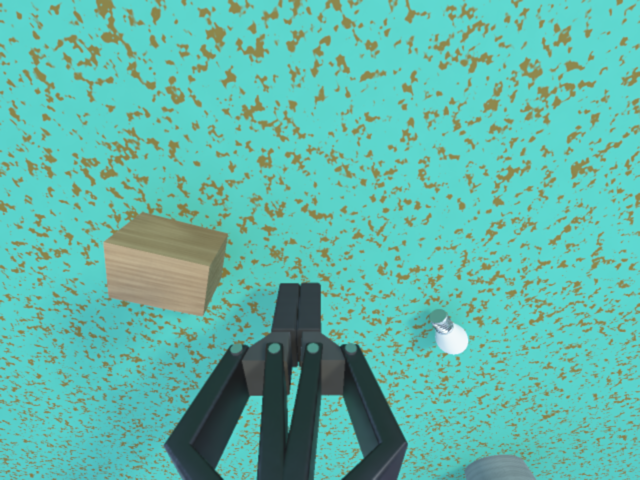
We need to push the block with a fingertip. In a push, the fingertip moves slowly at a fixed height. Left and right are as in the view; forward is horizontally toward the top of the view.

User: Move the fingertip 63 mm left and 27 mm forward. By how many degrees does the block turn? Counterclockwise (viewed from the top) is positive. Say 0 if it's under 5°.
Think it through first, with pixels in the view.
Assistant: The push goes from (300, 301) to (174, 261).
In the view, it goes mostly left.
The center of mass is at (172, 263). Projected to the push's height, it's at (165, 271).
The push's line passes above the center of mass.
Pushing left, above the center of mass, turns it counterclockwise.
Answer: 17

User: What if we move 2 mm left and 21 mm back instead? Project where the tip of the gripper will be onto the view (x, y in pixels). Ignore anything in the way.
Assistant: (298, 328)

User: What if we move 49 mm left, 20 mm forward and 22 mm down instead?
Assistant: (217, 249)
